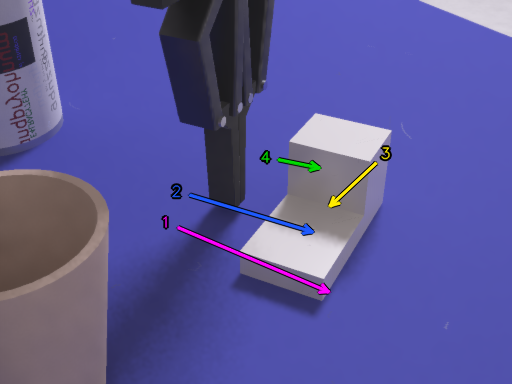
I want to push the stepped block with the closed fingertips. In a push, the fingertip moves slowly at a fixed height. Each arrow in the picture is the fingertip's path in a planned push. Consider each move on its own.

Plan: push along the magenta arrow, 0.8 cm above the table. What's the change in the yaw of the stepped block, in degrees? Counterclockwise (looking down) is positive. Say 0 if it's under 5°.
41

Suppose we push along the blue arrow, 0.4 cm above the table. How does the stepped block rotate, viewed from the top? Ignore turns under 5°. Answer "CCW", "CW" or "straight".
CCW
